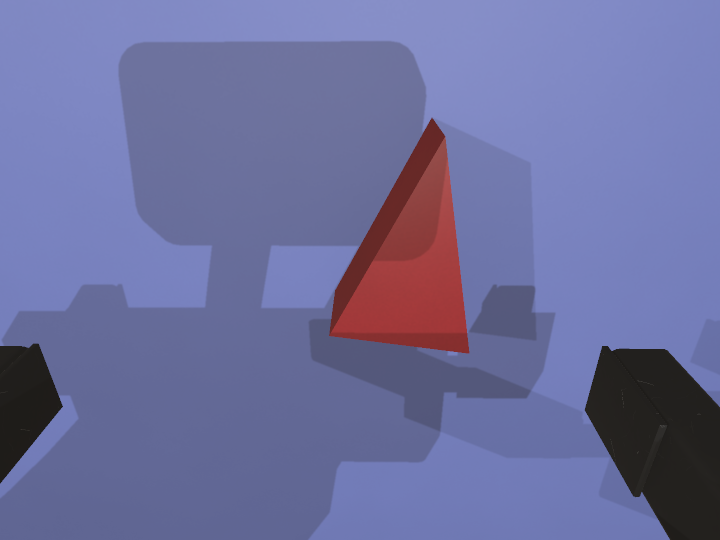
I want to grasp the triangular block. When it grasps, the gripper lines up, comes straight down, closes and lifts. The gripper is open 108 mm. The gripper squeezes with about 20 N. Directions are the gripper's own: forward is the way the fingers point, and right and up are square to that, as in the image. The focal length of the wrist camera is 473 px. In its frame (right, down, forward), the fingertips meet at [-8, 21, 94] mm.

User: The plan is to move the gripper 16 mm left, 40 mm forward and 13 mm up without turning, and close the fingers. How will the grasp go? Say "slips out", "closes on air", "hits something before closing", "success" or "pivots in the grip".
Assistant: success

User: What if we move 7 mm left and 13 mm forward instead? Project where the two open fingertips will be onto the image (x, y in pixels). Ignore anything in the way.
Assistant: [54, 336] and [533, 338]

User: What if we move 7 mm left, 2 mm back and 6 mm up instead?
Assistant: [0, 356] and [563, 358]

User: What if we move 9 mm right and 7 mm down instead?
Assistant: [104, 402] and [629, 405]
